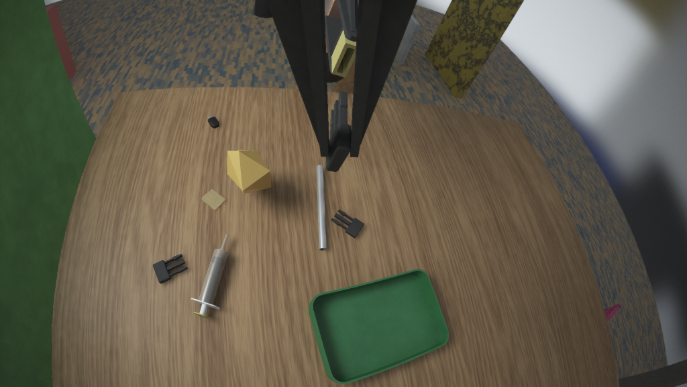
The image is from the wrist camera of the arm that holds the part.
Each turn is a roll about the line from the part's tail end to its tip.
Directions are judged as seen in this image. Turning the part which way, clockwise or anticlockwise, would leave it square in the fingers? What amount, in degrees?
16 deg anticlockwise

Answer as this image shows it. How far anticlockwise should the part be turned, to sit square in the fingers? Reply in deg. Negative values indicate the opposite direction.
16

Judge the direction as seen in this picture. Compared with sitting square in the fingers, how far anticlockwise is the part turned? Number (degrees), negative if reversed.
-16
